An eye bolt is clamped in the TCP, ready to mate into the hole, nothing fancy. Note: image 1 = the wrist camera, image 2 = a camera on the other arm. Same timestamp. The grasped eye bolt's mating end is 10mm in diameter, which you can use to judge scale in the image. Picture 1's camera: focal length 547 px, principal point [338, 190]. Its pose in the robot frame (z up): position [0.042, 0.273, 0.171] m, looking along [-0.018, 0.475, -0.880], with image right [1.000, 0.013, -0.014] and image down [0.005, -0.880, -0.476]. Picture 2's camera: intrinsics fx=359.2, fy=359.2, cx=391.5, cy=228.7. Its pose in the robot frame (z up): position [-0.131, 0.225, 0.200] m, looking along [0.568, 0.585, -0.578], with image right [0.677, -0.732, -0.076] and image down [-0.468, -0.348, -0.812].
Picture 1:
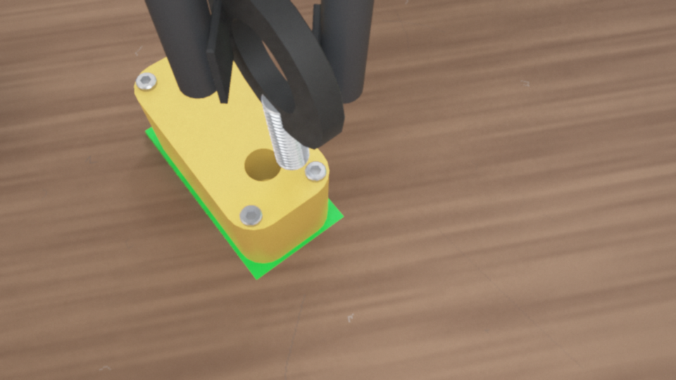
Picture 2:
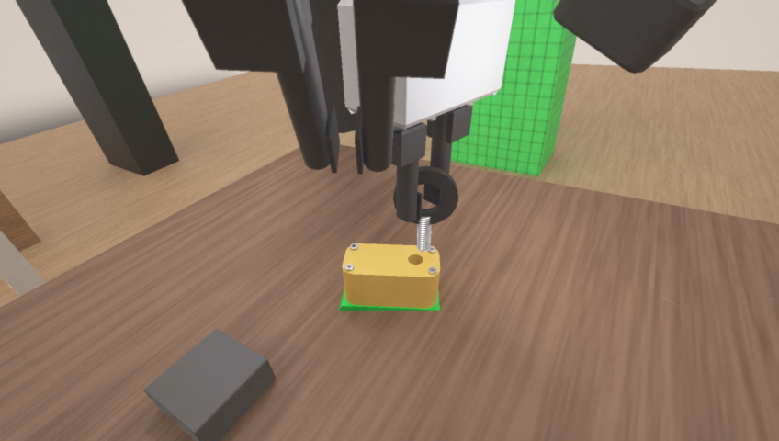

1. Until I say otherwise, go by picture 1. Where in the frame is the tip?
[292, 155]
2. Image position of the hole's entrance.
[263, 164]
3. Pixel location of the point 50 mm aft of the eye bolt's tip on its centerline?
[270, 41]
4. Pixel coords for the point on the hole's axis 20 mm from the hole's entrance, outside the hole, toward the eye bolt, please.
[256, 129]
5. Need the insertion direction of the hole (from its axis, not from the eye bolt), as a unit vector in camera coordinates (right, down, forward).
[-0.03, 0.42, 0.90]
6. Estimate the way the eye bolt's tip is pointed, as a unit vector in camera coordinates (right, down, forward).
[0.01, 0.41, 0.91]
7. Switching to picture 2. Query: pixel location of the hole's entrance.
[415, 259]
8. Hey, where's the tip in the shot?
[423, 247]
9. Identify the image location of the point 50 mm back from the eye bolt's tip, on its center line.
[425, 188]
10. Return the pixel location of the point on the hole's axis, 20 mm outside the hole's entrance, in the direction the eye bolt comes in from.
[416, 237]
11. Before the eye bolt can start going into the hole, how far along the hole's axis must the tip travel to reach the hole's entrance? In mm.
5.6 mm
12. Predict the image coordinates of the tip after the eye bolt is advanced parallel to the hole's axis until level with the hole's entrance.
[423, 253]
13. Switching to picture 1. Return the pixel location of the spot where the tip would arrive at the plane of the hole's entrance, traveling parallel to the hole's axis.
[293, 164]
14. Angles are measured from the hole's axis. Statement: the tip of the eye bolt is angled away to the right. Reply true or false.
true
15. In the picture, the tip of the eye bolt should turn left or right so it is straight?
left
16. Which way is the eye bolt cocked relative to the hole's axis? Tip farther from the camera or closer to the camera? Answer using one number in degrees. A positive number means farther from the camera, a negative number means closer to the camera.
0
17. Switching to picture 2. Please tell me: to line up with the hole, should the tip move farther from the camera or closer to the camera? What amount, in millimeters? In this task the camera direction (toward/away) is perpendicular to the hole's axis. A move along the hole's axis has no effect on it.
Closer, 7.3 mm
